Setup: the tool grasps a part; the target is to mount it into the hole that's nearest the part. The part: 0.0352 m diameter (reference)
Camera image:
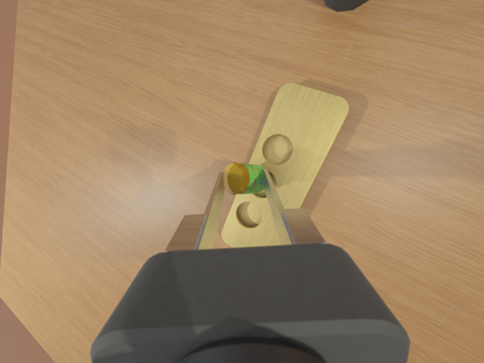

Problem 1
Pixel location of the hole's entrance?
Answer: [262, 183]
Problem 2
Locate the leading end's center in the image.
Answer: [258, 179]
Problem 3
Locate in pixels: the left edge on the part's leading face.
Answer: [249, 178]
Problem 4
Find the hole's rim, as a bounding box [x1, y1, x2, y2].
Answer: [248, 169, 276, 198]
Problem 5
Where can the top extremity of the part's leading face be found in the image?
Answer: [259, 166]
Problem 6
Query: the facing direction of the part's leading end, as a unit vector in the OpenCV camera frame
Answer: [0.70, 0.00, 0.71]
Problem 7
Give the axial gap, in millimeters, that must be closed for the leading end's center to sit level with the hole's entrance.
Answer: Hard to tell from nearly end-on: probably 0 to 23 mm. A look from the side would settle it.
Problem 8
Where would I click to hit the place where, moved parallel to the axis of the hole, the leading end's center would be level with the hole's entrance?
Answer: [260, 178]
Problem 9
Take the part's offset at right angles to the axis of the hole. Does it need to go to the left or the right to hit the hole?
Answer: right
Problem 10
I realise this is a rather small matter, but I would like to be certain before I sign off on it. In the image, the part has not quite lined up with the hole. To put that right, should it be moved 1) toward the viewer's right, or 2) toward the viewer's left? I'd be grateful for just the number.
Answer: 1
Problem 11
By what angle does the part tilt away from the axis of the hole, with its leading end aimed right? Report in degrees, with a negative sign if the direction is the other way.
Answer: 25
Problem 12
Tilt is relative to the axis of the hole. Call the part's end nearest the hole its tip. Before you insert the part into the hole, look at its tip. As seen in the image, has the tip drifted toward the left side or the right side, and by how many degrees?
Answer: The right side, 25 degrees
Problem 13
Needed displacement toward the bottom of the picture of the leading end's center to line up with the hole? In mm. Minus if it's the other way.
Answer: 7.2
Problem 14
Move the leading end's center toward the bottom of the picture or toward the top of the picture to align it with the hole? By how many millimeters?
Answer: 7.2 mm down
